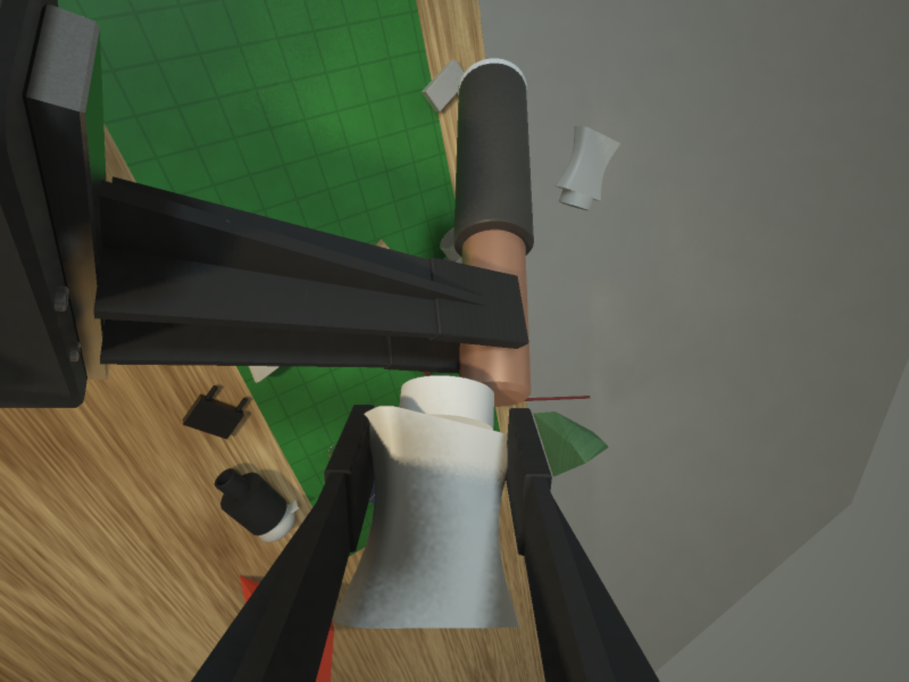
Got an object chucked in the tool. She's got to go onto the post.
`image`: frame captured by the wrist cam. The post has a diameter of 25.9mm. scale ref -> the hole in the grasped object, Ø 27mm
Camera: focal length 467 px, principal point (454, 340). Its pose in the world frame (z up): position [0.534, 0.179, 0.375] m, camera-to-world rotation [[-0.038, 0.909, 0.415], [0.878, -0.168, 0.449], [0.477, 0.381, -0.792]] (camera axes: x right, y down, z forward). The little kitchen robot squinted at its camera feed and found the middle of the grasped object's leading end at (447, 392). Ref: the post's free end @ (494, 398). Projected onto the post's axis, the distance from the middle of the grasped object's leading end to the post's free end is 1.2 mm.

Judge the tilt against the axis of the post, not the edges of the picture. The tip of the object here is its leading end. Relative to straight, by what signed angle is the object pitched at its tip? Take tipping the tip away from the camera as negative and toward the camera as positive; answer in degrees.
-2.1°

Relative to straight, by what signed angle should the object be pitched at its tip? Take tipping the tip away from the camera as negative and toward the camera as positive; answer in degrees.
+2.1°

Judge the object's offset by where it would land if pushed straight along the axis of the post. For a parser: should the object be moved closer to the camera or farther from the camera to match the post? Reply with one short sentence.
It should be moved farther from the camera.

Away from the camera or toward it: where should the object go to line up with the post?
Away from it

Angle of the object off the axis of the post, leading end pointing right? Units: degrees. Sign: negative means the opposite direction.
+2.1

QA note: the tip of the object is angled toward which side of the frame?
Right

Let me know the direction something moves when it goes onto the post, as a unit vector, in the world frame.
[-0.67, 0.36, -0.65]

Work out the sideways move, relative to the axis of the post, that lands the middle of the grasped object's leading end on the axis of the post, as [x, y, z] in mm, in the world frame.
[6.7, 17.7, 2.8]

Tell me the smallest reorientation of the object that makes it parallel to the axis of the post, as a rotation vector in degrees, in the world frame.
[-2, 1, 2]
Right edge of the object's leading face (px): (494, 394)
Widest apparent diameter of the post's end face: 61 px
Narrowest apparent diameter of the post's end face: 18 px
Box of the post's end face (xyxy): [464, 389, 525, 406]
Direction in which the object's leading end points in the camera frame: [0.06, -0.90, 0.43]
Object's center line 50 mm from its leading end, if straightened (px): (442, 555)
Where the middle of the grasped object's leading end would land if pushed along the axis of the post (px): (447, 389)
